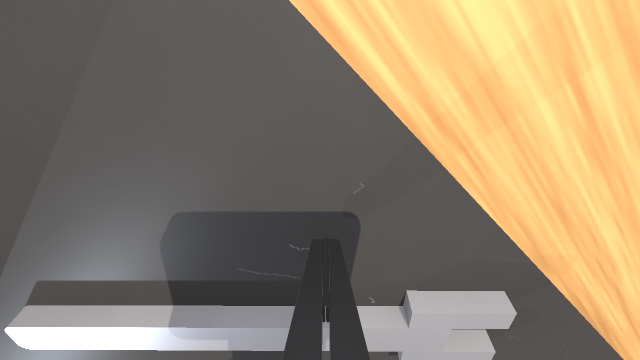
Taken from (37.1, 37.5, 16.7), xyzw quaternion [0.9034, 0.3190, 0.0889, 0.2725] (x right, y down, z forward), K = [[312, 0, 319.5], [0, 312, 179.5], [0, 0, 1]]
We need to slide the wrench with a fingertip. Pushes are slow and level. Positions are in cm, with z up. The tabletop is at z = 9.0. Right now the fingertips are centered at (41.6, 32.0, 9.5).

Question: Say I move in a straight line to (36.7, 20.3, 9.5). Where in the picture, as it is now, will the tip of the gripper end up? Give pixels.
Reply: (64, 344)

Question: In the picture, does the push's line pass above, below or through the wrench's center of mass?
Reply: Above it

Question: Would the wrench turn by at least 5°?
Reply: Yes.

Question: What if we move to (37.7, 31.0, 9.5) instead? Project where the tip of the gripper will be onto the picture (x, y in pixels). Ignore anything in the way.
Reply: (199, 201)

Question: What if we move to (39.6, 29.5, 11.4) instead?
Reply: (212, 308)

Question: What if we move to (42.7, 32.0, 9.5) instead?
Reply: (351, 259)

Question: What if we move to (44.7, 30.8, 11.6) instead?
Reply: (377, 358)

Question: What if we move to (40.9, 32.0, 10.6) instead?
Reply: (306, 259)
